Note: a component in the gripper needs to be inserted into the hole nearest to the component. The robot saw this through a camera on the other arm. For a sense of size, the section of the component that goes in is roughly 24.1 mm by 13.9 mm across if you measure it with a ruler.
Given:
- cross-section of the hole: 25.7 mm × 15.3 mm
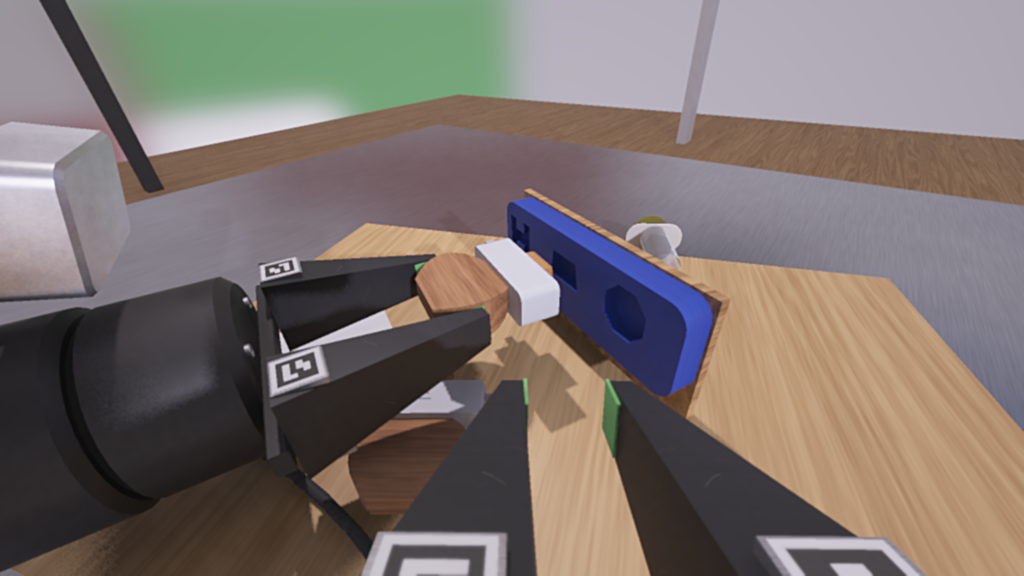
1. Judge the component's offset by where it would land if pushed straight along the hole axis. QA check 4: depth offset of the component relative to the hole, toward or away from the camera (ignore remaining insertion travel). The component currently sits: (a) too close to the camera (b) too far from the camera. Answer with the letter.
a
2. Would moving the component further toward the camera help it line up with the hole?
No
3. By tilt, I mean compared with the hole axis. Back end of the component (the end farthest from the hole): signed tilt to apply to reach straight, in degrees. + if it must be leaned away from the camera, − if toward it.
-2°
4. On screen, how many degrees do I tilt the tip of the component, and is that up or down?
2°, up
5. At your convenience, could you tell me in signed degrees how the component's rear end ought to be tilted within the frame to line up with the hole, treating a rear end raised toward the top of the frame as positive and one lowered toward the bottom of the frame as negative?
-2°
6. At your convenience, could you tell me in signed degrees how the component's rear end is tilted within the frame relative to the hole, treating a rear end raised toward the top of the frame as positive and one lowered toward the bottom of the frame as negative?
+2°
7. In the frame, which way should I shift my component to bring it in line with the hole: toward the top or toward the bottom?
bottom
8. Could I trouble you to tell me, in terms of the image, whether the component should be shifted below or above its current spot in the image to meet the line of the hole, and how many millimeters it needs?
Below, 3 mm
